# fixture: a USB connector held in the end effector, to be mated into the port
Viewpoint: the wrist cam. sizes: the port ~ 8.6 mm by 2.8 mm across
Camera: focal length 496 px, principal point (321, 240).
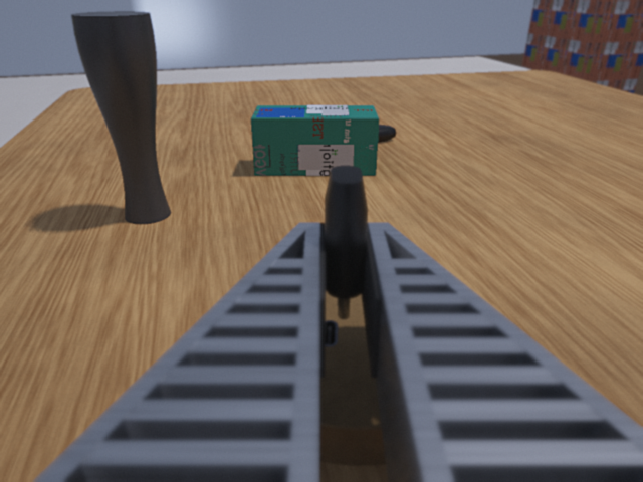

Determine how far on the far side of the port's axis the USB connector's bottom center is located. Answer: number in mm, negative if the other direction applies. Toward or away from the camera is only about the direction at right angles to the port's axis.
-2

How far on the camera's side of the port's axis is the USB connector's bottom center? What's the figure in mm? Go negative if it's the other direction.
2

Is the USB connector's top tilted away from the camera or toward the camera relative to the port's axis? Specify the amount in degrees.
0 degrees

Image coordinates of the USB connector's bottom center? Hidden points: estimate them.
(343, 308)

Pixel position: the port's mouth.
(329, 333)

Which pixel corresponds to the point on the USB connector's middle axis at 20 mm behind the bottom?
(345, 227)

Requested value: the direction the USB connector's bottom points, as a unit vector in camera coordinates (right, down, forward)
[0.00, 0.88, 0.47]

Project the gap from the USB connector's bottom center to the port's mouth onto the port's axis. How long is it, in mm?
9 mm

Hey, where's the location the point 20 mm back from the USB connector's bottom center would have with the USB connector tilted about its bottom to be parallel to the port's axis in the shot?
(345, 227)

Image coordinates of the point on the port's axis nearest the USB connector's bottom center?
(329, 302)

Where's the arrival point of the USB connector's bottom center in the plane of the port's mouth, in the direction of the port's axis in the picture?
(342, 339)
